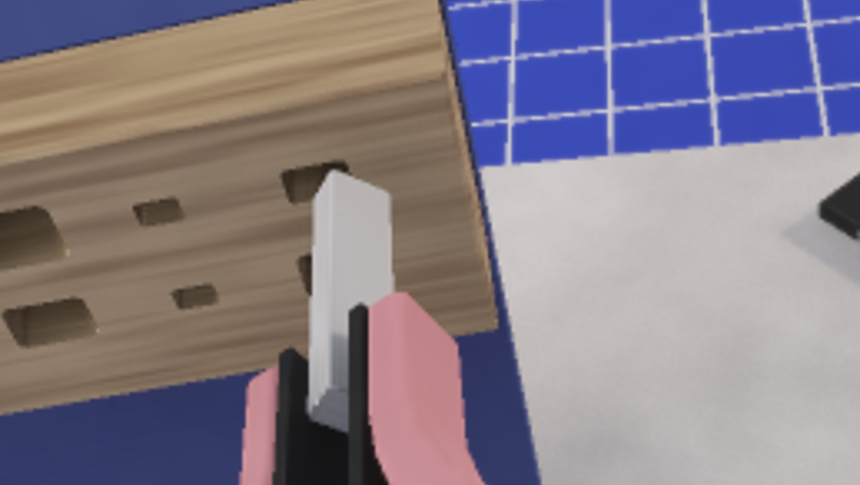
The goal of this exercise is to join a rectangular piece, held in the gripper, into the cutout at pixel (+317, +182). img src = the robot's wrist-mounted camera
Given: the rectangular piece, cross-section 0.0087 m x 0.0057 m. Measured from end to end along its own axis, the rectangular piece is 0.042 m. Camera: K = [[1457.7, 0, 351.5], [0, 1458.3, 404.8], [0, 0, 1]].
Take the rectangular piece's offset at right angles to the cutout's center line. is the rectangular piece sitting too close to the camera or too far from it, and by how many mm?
too close to the camera, 4.1 mm
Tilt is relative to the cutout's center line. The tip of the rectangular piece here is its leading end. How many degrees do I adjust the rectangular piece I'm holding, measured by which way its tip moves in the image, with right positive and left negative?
-2°
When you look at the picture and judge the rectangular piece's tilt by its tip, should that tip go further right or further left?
The tip should go further left.
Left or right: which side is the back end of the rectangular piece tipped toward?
Left
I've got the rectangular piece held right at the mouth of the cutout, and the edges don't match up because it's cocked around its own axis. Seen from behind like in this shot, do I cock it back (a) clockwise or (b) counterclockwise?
b
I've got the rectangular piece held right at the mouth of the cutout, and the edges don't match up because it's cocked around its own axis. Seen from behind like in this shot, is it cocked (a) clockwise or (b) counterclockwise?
a
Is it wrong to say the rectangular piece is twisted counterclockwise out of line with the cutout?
Yes
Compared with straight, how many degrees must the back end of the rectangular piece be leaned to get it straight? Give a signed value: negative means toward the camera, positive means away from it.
+8°
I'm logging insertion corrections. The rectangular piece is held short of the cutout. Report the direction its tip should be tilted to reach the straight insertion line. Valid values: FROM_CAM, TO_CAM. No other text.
TO_CAM
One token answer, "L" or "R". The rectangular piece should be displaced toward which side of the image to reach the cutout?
L
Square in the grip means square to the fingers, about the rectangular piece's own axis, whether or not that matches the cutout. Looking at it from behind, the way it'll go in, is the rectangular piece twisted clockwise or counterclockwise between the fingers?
counterclockwise
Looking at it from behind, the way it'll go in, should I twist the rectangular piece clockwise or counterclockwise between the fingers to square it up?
clockwise
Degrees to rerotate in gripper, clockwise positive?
+25°
